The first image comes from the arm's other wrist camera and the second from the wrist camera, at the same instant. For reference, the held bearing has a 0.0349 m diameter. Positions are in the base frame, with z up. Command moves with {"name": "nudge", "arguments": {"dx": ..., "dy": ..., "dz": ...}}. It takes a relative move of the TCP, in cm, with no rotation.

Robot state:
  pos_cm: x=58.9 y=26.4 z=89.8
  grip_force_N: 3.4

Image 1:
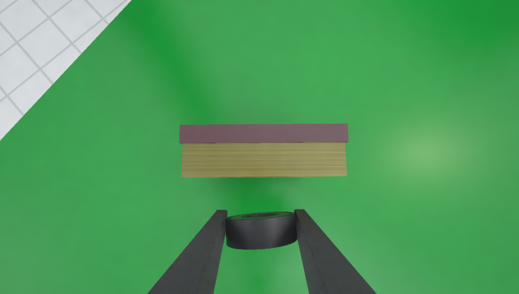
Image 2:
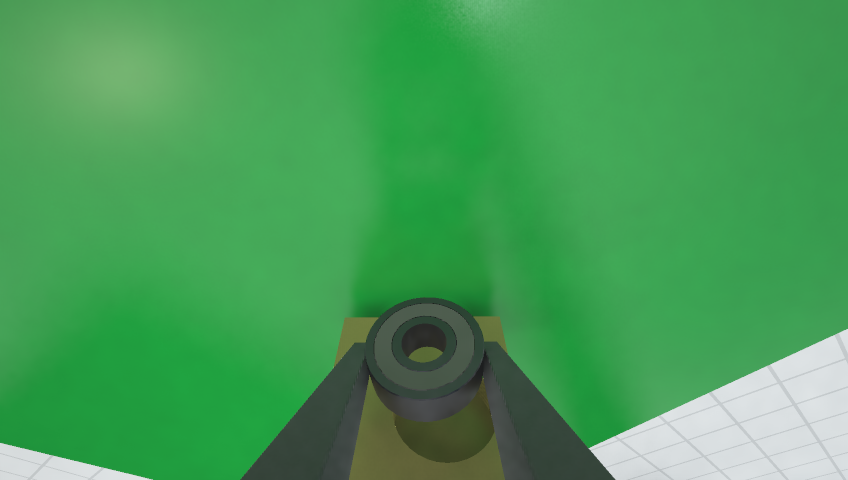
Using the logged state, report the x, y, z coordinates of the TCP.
x=58.9 y=26.4 z=89.8
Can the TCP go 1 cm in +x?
{"name": "nudge", "arguments": {"dx": 1.0, "dy": 0.0, "dz": 0.0}}
